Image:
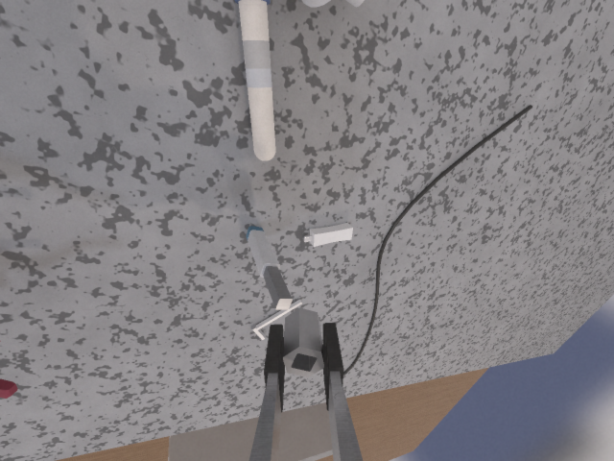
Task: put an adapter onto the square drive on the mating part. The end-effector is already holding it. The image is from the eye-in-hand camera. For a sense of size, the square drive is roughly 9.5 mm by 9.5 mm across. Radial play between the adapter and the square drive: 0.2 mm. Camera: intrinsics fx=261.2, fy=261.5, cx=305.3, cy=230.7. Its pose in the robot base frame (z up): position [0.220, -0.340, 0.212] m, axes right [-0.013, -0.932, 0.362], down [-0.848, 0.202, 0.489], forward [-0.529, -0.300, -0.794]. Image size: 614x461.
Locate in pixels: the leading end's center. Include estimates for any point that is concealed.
(303, 321)
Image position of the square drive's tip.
(284, 304)
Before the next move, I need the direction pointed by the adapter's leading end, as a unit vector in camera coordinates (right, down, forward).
[-0.02, -0.41, 0.91]
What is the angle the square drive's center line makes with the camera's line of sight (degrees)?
49 degrees
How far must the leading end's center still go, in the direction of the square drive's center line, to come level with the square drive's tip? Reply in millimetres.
25.7 mm
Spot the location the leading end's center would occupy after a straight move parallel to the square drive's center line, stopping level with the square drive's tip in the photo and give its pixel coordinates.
(288, 290)
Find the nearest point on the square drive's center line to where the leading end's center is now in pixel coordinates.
(297, 336)
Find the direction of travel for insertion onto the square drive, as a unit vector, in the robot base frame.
[0.00, 0.00, -1.00]
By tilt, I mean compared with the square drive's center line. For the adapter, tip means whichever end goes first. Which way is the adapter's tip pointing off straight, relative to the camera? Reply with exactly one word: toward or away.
away
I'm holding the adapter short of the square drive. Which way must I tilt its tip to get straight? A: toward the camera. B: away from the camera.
A
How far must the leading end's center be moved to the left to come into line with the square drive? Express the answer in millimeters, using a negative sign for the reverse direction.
6.2
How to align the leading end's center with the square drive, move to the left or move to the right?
left
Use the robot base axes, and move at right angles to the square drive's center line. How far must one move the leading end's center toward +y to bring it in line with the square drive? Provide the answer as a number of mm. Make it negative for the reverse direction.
3.7
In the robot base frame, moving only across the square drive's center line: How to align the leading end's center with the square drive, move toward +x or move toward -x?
-x
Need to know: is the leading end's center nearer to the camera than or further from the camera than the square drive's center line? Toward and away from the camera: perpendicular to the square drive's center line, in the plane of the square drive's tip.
nearer
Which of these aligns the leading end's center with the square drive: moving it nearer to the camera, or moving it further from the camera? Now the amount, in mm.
further, 9.6 mm
